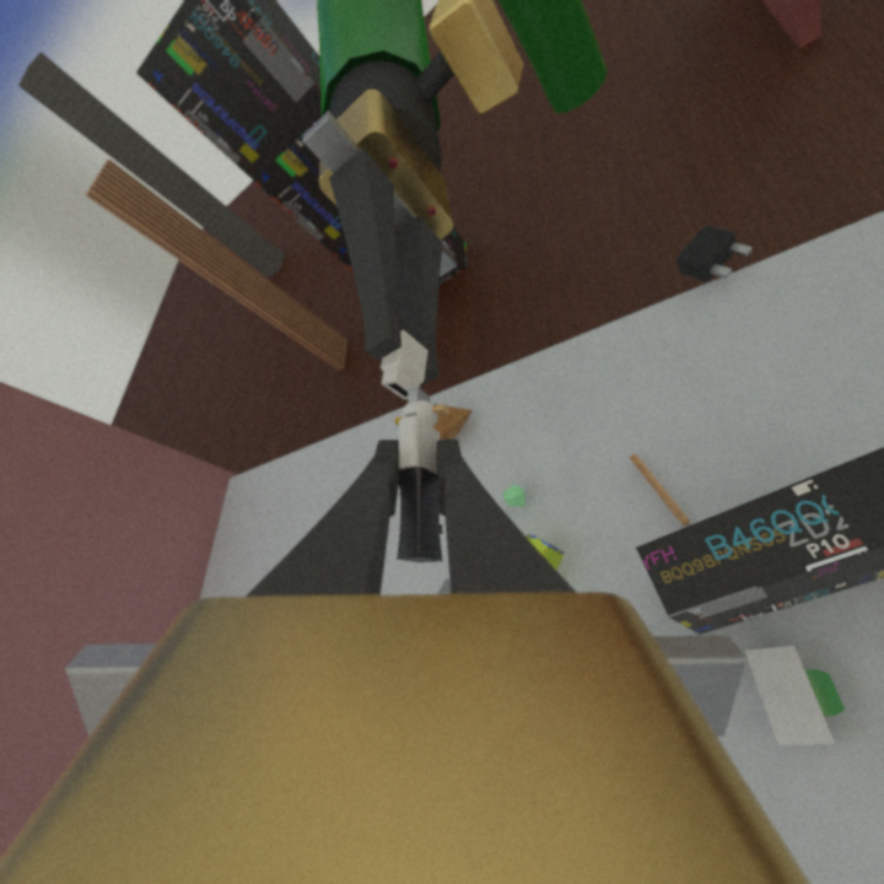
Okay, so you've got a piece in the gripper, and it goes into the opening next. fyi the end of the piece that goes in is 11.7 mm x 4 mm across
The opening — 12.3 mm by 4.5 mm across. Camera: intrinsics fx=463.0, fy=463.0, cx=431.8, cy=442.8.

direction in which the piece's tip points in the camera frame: [-0.01, -0.94, 0.33]
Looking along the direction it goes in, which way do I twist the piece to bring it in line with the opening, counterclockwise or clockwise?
Twist it 10° counterclockwise.
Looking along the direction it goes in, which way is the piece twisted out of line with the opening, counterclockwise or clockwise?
It's twisted 10° clockwise out of line.
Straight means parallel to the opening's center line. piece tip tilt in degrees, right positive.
-7
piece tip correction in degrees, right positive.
7
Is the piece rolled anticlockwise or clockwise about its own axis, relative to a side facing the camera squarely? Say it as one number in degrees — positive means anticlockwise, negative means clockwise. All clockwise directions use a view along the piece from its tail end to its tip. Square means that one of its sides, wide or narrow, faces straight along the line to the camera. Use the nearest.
28
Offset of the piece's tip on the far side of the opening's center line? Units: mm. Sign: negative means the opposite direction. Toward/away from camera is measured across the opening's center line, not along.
-8.9
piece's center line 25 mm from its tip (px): (420, 451)
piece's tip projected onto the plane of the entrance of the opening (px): (421, 383)
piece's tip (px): (419, 392)
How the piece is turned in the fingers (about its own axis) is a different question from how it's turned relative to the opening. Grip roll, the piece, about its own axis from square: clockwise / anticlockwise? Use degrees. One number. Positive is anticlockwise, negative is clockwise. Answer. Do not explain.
27
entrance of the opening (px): (400, 390)
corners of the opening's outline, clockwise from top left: (386, 384), (395, 382), (413, 395), (405, 397)
